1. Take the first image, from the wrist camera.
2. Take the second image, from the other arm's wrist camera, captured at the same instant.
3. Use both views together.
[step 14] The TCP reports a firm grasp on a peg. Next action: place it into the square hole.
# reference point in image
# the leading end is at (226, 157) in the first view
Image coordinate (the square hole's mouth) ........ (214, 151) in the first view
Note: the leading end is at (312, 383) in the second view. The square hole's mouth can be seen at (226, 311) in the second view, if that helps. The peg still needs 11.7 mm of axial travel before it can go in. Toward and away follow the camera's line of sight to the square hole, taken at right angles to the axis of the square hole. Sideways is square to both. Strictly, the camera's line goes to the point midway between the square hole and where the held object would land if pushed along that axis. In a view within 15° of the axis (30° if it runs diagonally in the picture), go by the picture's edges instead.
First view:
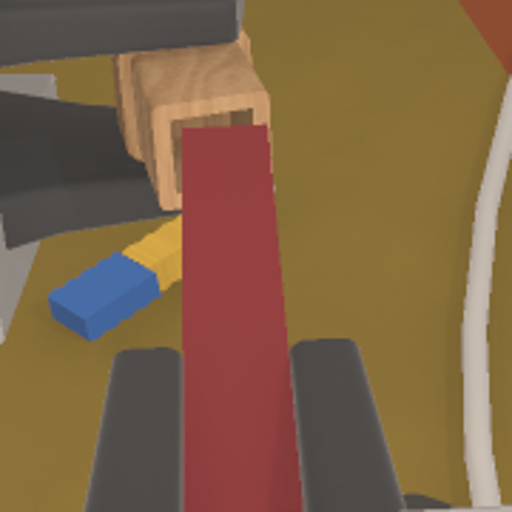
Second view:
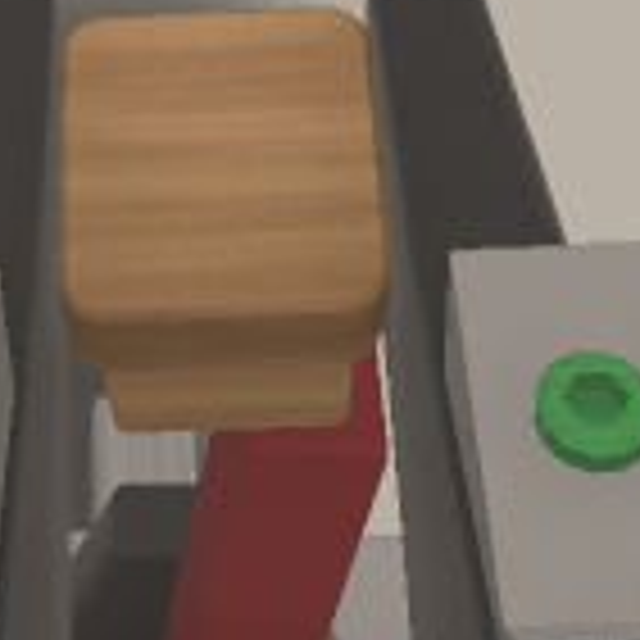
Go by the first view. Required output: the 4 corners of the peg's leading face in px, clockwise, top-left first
(186, 129), (262, 125), (264, 185), (190, 188)
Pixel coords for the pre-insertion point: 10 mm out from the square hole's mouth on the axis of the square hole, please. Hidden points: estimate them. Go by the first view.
(232, 191)
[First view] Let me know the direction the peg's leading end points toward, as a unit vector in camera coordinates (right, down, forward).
[-0.05, -0.58, 0.81]
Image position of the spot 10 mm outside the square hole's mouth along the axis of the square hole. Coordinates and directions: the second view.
(228, 365)
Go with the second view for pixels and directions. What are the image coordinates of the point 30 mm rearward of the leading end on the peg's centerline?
(253, 591)
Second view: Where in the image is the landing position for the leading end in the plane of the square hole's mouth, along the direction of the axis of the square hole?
(315, 321)
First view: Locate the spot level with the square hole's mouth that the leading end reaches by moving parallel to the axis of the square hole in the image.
(204, 112)
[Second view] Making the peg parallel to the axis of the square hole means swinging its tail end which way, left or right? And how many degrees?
Right, 7.6°
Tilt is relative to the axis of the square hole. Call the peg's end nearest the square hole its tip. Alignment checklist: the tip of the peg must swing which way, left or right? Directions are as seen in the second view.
left
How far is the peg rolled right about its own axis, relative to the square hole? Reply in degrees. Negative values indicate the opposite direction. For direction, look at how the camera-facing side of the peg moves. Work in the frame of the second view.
0.0
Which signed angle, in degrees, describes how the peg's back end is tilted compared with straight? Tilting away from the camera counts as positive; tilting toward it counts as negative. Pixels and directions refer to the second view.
-12.0°
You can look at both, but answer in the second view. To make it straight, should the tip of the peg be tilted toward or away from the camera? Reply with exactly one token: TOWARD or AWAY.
TOWARD
